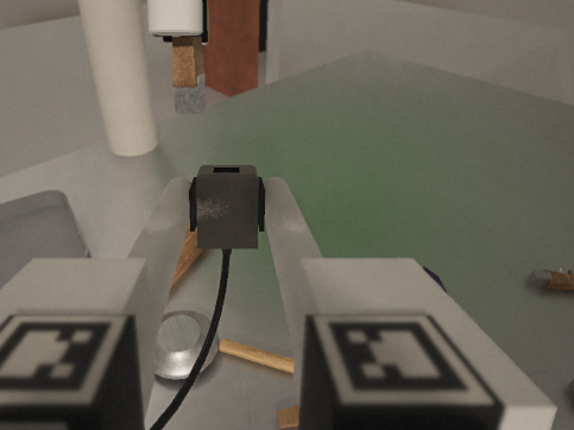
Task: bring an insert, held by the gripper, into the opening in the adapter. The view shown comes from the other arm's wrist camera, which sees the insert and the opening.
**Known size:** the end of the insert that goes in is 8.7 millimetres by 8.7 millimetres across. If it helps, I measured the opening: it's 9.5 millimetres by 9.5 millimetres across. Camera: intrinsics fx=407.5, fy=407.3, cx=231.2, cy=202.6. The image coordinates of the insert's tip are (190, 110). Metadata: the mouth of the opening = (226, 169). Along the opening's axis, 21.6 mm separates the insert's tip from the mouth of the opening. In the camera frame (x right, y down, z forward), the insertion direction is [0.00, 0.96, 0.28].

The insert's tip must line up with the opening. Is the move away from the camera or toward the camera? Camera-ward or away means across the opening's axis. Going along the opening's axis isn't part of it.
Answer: away
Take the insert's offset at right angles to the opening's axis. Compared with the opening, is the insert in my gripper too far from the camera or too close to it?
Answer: It's too close to the camera.
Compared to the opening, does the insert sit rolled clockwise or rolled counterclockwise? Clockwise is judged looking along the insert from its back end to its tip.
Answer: clockwise
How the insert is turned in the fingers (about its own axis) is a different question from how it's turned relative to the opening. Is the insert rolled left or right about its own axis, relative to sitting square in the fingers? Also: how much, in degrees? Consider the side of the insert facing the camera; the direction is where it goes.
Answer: 9° left
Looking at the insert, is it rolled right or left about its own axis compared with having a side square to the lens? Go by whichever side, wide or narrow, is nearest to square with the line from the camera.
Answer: left
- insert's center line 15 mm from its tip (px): (188, 65)
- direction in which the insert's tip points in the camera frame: [0.00, 0.90, 0.43]
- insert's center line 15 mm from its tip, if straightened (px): (189, 65)
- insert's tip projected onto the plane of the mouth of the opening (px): (192, 172)
